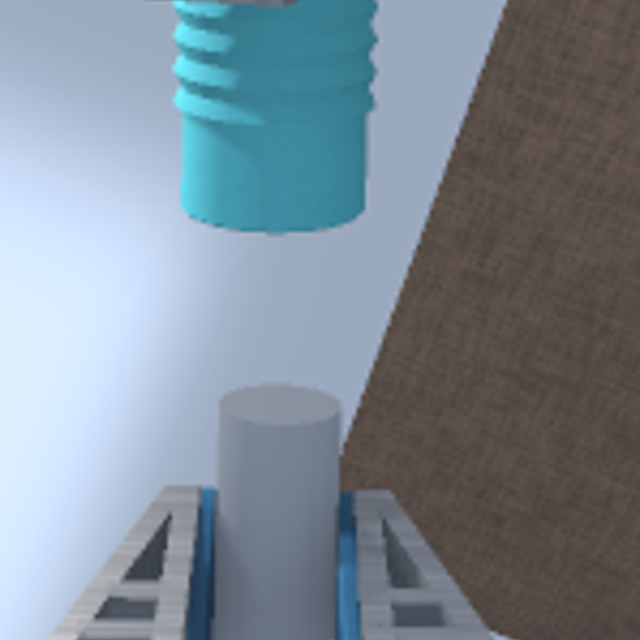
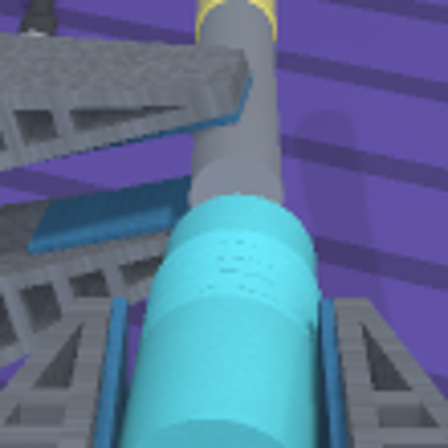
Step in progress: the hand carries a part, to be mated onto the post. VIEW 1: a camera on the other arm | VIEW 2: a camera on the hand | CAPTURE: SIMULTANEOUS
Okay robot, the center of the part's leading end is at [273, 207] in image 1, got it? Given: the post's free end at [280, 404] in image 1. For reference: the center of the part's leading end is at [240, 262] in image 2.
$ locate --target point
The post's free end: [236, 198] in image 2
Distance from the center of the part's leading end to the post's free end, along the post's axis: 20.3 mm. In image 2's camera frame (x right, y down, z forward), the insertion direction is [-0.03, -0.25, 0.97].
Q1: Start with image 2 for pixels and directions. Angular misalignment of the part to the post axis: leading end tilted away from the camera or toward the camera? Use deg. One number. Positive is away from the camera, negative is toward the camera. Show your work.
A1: If it were straight, the part would be seen about 28° from end-on
It's seen about 29° from end-on
Its rear end leans 29 - 28 = 1° away from the camera, so its leading end points toward the camera
Final answer: -1
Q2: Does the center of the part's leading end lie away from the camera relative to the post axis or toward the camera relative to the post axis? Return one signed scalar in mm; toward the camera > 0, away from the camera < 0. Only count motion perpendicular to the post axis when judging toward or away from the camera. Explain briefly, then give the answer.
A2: Image 2: leading end at [240, 262], post at [236, 198]
Image 1: leading end at [273, 207], post at [280, 404]
Let g be the gap along the axis, d the offset away from image 2's camera, and s the offset to the right in image 2
s ≈ 0.5 mm
In image 2 it looks 7.7 mm out along the axis: 0.45 g + 0.9 d = 7.7
In image 1 it looks 19.5 mm out along the axis: 0.95 g - 0.08 d + 0.3 s = 19.5
Solving: g = 20.2 mm, d = -1.6 mm
Final answer: 1.6
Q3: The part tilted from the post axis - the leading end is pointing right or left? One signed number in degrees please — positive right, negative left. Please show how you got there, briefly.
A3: Leading end at [240, 262]
30 mm back along its center line: [224, 400]
If it were straight, that would be at [241, 400]
The difference has a component of 16.5 px left
At about 9.36 px/mm, that's 16.5 / 9.36 = 1.8 mm
Its rear end leans asin(1.8 / 30) = 3° that way, so its leading end points right
Final answer: 3
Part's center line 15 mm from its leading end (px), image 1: [275, 63]
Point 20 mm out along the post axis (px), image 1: [286, 212]
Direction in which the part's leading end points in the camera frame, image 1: [-0.02, 0.99, 0.16]
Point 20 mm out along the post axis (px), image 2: [236, 272]
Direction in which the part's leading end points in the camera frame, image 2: [0.03, -0.25, 0.97]
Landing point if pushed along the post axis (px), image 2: [239, 188]
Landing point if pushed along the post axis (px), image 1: [267, 401]
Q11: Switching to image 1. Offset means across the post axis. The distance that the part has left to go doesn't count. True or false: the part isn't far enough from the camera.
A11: False
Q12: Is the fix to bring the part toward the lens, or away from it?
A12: Toward the lens, 0.8 mm.
